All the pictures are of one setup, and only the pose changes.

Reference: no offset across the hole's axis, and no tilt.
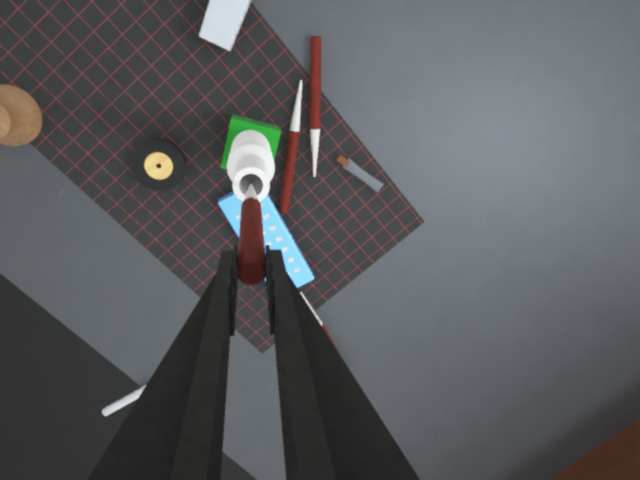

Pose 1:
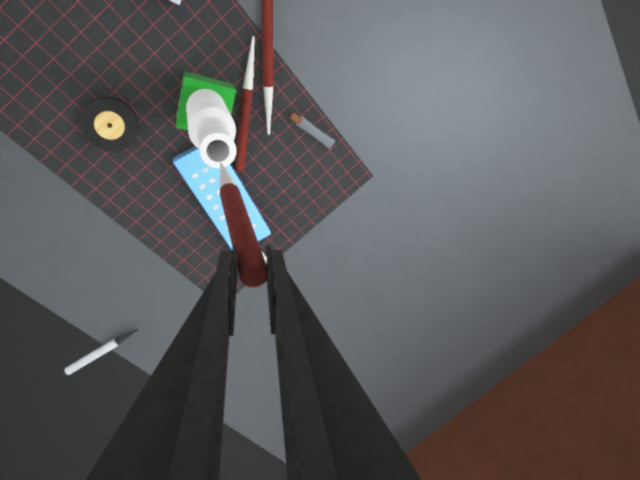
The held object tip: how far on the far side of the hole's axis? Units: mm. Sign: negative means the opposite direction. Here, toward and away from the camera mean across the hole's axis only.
2
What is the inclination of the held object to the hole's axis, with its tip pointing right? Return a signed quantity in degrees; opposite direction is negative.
0
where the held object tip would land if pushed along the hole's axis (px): (218, 153)

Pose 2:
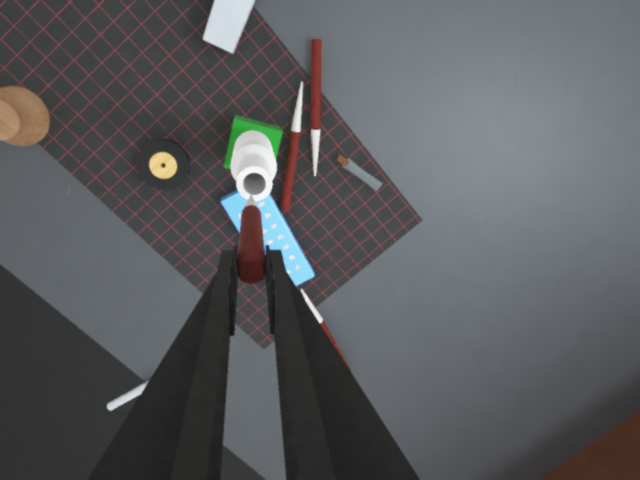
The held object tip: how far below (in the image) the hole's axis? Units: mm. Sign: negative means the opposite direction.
4
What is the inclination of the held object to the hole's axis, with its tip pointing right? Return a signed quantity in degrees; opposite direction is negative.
0
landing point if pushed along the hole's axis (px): (251, 191)

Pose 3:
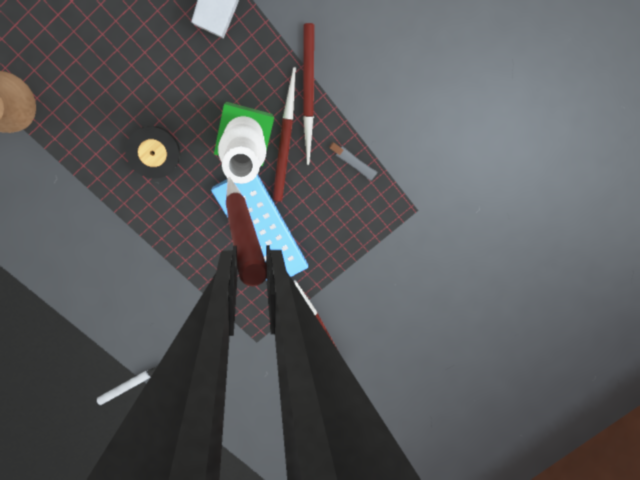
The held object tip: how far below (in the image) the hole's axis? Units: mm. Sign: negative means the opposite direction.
6
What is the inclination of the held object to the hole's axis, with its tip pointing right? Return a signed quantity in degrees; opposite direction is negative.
-6
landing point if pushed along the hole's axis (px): (229, 175)

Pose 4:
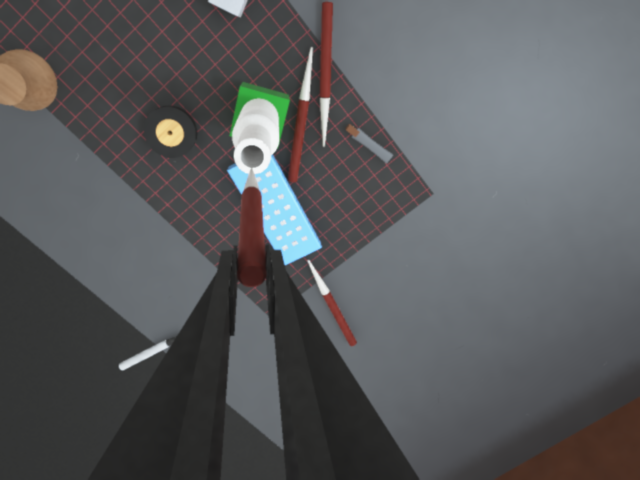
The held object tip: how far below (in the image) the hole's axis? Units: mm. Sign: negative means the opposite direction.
4
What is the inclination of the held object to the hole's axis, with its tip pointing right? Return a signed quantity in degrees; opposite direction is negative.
-3
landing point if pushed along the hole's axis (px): (252, 164)
